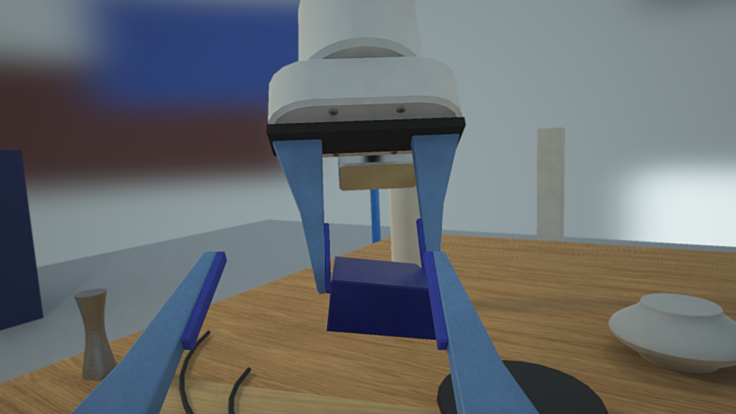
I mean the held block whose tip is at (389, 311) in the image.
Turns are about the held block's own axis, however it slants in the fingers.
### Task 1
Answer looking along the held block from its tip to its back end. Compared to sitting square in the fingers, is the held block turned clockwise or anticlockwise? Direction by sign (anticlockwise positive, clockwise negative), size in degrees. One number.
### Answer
-8

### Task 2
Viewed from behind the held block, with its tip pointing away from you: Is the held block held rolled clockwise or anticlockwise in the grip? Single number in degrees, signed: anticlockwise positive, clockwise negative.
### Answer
8

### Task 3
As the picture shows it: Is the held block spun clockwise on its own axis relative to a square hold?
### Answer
Yes
